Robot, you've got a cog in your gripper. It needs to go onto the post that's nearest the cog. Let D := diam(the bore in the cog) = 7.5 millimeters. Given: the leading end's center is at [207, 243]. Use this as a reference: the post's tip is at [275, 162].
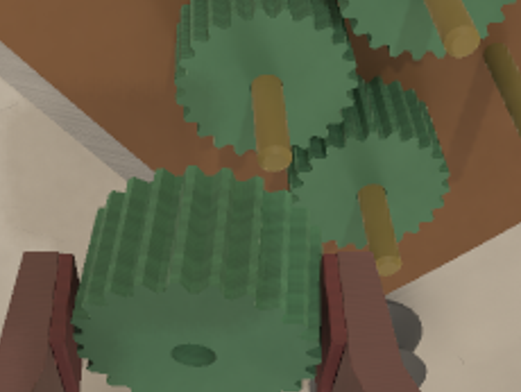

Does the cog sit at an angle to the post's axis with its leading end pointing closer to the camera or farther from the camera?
closer

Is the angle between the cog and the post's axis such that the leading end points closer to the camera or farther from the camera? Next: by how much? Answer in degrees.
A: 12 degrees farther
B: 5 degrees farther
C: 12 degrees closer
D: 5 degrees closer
D

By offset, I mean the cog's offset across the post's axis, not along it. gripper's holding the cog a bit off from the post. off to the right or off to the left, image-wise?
to the left

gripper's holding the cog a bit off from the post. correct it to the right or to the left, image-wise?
to the right

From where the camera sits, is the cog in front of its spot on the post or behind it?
in front

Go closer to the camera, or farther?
Farther.

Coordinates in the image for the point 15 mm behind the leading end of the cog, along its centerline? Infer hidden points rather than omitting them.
[198, 314]

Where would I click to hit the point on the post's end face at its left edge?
[263, 163]

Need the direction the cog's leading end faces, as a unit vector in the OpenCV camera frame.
[0.11, -0.68, 0.73]

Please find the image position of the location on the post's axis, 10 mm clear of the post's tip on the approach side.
[278, 197]

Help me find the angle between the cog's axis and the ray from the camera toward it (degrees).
53

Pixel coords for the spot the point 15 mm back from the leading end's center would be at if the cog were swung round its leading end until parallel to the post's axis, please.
[208, 310]

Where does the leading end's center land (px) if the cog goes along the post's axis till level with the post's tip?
[206, 162]
